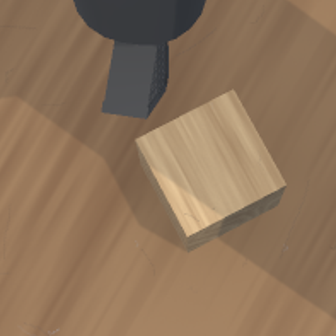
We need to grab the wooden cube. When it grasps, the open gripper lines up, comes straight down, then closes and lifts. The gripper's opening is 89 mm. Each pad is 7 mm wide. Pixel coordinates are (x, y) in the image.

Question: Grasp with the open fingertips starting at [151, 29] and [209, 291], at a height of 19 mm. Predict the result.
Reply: It's held firmly, and lifts cleanly.
